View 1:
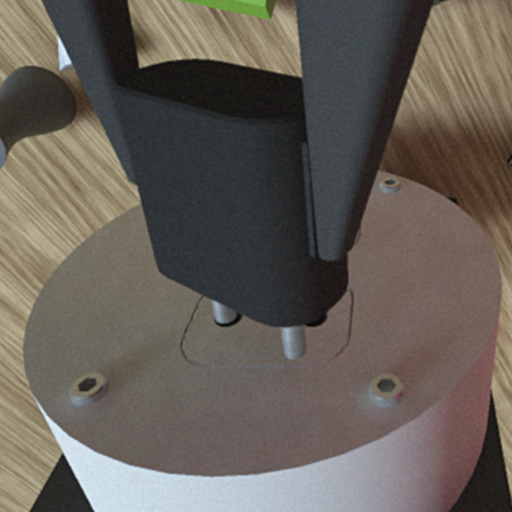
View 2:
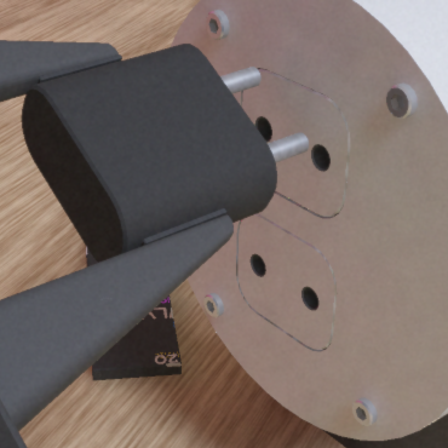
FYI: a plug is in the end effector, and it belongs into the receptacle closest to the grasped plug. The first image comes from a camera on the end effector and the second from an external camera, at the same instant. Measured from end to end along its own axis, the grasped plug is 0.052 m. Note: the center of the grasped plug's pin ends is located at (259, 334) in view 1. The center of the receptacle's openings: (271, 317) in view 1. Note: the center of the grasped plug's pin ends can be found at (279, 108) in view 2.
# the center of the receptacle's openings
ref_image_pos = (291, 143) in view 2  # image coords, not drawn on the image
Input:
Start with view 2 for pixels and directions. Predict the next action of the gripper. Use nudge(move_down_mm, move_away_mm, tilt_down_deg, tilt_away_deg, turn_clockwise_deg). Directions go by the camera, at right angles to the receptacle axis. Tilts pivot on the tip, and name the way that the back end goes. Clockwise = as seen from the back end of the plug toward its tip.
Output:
nudge(8.0, 4.8, -1, -2, -31)

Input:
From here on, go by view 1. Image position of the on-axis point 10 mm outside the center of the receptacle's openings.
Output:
(265, 282)

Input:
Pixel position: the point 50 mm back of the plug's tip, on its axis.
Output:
(225, 98)

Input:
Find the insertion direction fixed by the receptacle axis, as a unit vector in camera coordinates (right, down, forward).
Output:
[0.03, 0.85, 0.52]

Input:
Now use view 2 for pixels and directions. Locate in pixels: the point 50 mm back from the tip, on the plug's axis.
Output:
(80, 175)

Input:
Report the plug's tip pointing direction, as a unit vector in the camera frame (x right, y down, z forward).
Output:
[0.80, -0.35, 0.49]

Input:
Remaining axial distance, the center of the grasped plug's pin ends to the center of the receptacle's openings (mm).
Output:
4.1 mm

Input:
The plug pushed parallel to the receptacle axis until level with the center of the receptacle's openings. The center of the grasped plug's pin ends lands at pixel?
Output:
(293, 104)

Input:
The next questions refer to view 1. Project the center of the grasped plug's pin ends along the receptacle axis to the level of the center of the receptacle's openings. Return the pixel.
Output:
(262, 348)

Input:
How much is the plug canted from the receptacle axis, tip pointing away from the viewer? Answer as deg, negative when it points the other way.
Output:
-1
